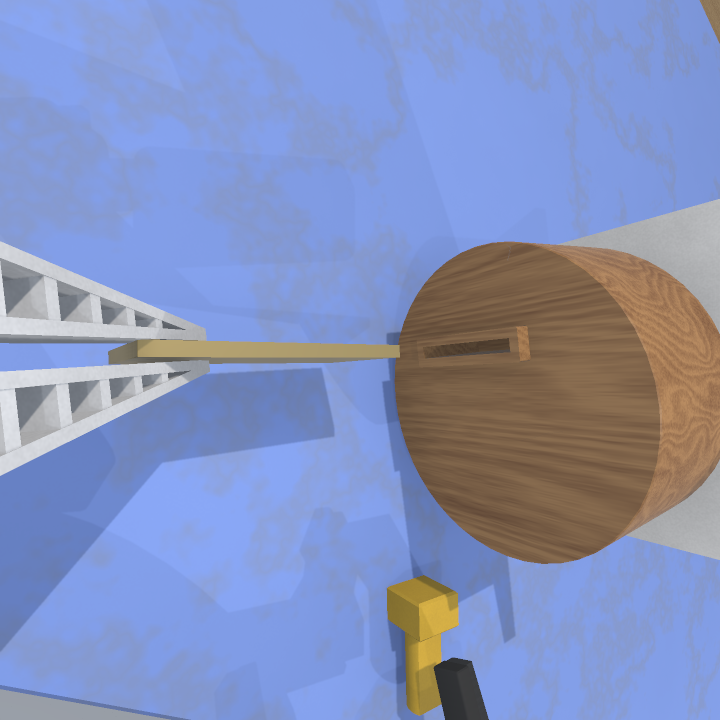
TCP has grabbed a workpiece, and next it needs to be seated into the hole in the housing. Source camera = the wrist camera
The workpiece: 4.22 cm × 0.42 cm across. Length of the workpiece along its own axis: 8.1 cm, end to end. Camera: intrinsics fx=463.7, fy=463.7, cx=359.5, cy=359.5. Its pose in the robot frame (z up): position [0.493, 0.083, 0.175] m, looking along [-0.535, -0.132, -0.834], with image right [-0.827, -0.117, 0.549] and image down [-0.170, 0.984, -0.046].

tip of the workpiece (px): x=362, y=354
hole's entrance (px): x=462, y=349
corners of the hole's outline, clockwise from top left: x=423, y=347, x=508, y=338, x=510, y=352, x=424, y=358
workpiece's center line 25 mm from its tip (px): x=304, y=354
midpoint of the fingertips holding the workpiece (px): x=193, y=351
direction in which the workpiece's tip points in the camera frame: [0.80, 0.00, 0.60]
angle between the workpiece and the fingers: 44 degrees
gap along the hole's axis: 29.1 mm
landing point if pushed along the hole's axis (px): x=421, y=348
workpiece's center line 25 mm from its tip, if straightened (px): x=302, y=361
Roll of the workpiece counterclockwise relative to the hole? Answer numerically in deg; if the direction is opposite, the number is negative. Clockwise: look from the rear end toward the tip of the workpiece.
0
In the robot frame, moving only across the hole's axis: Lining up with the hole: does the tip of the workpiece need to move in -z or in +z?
+z
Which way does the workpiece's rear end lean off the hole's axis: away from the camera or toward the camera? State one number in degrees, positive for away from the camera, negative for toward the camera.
-3
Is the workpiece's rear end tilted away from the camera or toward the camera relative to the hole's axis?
toward
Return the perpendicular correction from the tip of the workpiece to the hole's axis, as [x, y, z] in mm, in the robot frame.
[-0.5, 1.8, 22.4]
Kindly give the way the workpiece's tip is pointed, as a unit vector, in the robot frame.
[-0.98, -0.18, -0.06]
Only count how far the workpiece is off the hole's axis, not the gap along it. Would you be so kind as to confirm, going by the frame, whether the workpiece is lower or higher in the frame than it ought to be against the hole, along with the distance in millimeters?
Higher, 2.1 mm
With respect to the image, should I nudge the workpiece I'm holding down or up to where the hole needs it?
down
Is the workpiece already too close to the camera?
No
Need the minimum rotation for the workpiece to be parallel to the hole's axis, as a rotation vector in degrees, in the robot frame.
[-1, 3, 5]
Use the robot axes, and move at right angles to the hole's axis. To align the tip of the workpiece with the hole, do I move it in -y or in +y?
+y
